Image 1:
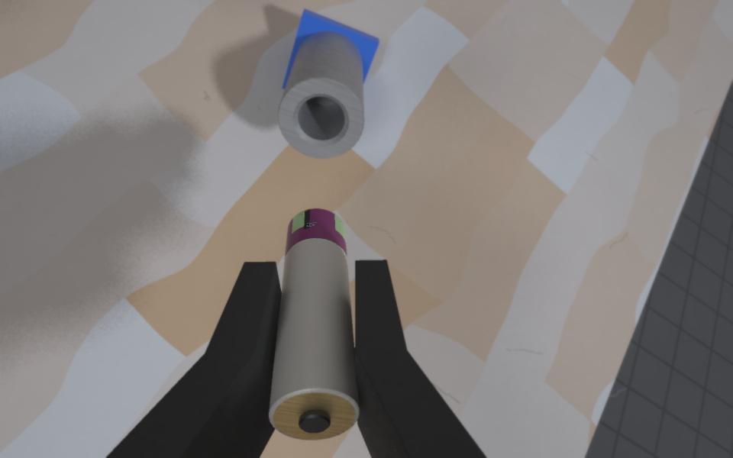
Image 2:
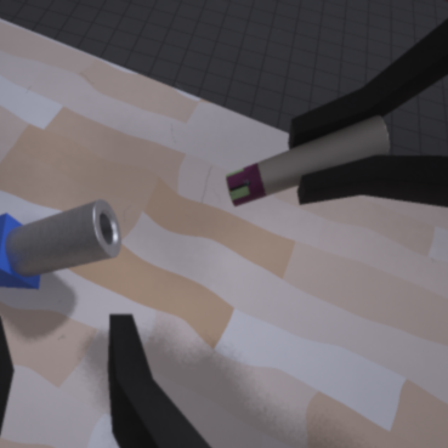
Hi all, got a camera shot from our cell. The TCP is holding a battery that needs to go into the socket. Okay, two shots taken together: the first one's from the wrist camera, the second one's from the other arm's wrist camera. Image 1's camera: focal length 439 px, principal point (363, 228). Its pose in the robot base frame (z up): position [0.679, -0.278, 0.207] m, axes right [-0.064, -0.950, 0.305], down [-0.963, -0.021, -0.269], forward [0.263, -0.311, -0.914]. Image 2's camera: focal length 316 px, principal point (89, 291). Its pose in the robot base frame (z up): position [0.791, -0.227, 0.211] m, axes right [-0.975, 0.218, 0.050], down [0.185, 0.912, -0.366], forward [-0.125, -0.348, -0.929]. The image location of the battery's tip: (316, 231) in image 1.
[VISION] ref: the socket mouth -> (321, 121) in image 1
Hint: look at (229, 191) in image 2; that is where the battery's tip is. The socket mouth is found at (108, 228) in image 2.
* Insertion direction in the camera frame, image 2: [-0.86, 0.15, 0.49]
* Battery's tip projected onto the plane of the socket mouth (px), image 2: (111, 225)

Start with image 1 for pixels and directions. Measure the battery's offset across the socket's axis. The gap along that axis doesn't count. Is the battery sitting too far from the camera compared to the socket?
Yes

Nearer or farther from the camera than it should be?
farther

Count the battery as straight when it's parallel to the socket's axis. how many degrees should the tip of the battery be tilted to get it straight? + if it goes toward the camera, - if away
+3°

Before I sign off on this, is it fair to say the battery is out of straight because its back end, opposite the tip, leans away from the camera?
No
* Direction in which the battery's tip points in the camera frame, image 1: [-0.08, -0.58, 0.81]
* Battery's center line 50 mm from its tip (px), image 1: (314, 417)
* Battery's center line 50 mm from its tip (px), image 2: (381, 135)
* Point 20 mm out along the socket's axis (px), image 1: (317, 148)

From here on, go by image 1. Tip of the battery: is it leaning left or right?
Left.

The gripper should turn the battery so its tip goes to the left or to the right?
So the tip goes to the right.
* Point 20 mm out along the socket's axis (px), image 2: (145, 218)
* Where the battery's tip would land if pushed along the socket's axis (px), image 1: (328, 129)
